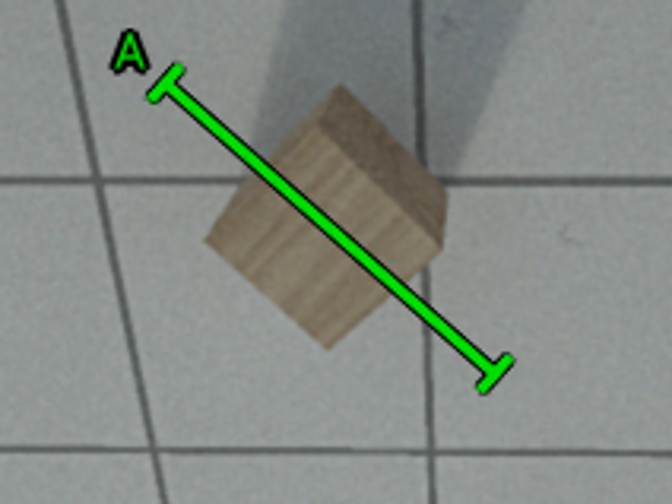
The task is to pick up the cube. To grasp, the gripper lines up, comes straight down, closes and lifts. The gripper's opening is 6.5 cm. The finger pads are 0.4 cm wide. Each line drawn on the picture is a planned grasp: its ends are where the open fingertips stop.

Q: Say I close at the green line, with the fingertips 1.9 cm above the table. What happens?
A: It's held firmly, and lifts cleanly.
